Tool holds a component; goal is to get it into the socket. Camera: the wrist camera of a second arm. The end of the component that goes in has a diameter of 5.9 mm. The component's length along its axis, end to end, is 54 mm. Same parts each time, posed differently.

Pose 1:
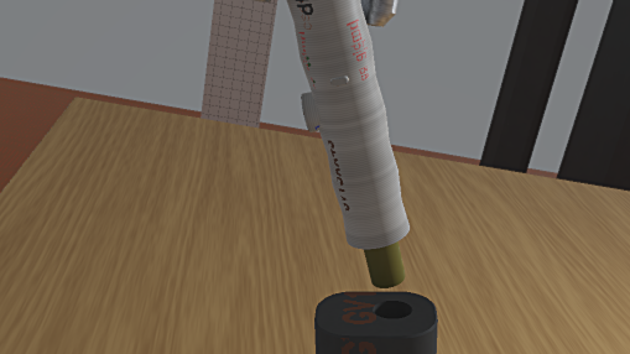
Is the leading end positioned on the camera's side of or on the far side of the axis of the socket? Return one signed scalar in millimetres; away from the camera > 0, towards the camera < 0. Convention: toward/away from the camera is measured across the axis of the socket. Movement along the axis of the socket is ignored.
2.2

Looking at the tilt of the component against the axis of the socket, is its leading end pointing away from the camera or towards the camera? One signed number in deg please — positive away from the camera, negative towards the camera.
5.4

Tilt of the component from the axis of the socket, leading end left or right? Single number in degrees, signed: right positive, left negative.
11.6
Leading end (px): (388, 279)
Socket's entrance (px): (392, 309)

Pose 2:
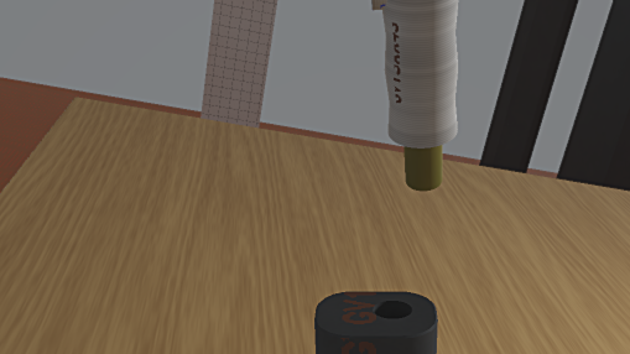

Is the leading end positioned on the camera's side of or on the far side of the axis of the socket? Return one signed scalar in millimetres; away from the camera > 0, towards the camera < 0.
2.5

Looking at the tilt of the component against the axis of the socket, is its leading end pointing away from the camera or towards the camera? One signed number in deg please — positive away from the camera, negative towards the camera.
13.4

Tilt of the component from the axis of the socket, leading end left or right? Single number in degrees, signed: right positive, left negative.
2.8
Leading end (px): (423, 181)
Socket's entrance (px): (392, 309)

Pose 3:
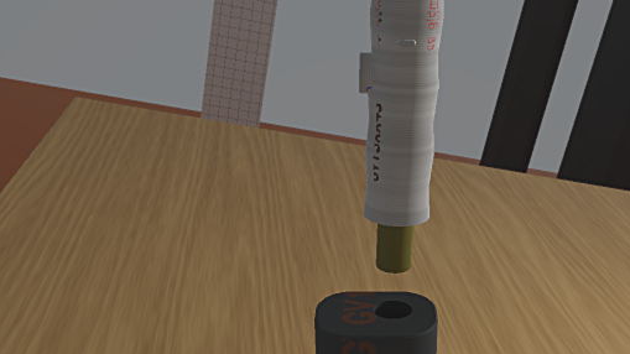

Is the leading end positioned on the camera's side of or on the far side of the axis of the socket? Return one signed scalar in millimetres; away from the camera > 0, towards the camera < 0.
0.0

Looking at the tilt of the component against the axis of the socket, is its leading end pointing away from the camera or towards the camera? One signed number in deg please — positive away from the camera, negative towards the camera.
-0.8

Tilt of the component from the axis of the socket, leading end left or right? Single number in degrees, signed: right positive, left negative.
-2.2
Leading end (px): (393, 266)
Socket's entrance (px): (392, 309)
